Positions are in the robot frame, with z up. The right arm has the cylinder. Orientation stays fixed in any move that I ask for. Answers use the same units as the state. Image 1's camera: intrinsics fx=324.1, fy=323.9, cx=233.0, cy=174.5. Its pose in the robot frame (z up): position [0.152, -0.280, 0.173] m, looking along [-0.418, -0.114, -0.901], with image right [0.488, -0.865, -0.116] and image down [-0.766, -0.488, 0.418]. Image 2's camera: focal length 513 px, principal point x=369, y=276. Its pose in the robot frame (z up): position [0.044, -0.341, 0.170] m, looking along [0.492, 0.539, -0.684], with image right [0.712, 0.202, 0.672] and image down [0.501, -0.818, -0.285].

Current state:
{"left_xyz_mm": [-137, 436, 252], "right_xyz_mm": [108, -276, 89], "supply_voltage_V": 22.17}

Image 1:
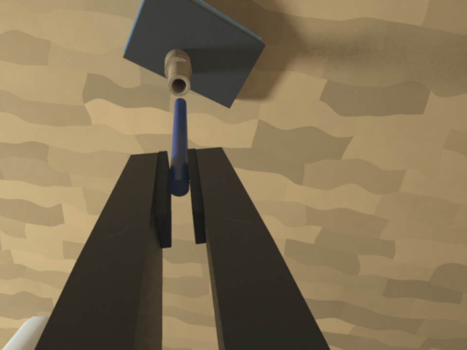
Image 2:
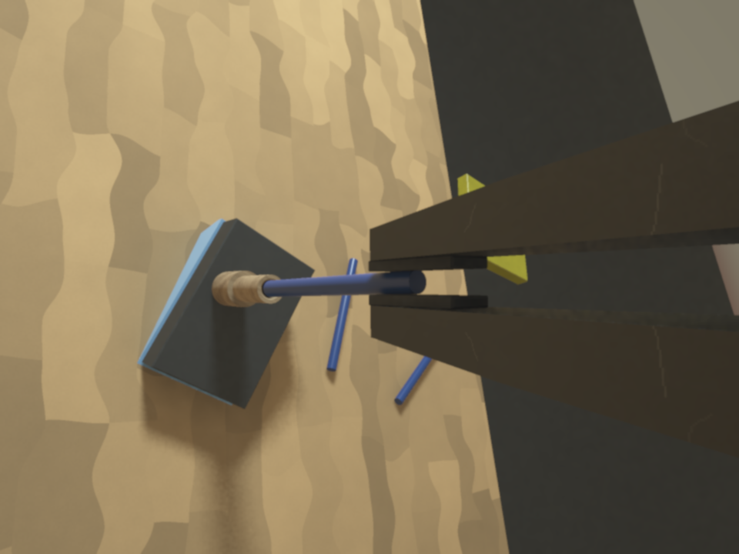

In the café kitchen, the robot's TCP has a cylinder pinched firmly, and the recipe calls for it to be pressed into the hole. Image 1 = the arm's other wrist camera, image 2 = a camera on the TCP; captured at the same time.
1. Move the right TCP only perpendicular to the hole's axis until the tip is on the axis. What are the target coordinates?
[112, -274, 90]
